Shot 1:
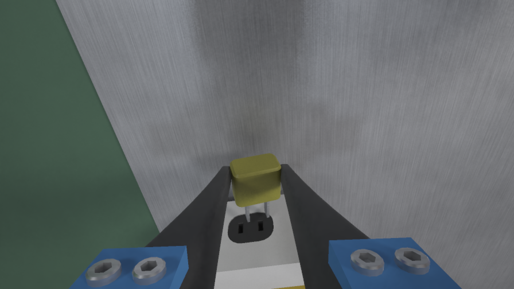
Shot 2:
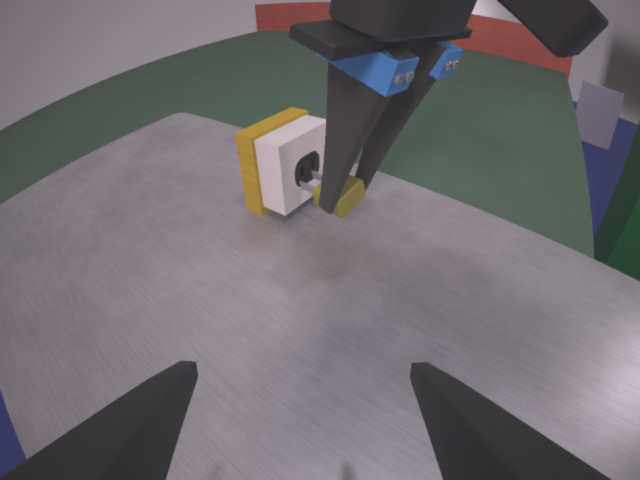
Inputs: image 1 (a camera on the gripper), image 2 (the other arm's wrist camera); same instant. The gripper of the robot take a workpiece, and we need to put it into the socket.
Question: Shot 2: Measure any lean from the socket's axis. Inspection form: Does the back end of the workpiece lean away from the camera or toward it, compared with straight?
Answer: The back end leans 6° toward the camera.

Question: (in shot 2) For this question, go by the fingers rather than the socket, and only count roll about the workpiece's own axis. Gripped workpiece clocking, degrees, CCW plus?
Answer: +14°

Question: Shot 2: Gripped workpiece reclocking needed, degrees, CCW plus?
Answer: -14°

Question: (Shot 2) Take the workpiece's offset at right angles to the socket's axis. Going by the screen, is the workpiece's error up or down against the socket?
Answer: The error is down on the screen.

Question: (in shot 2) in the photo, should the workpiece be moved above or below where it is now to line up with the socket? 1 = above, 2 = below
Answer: 1

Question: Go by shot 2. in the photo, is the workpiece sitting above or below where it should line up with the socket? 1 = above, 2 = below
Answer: 2

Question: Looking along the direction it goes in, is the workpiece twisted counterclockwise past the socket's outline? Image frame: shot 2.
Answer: Yes.

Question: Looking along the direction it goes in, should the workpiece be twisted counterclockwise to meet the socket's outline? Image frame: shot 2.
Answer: No.

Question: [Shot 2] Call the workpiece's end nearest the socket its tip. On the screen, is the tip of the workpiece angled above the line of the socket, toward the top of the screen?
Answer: Yes

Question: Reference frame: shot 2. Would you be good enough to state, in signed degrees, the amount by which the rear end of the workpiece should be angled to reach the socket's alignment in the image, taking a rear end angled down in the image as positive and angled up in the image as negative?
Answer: -3°
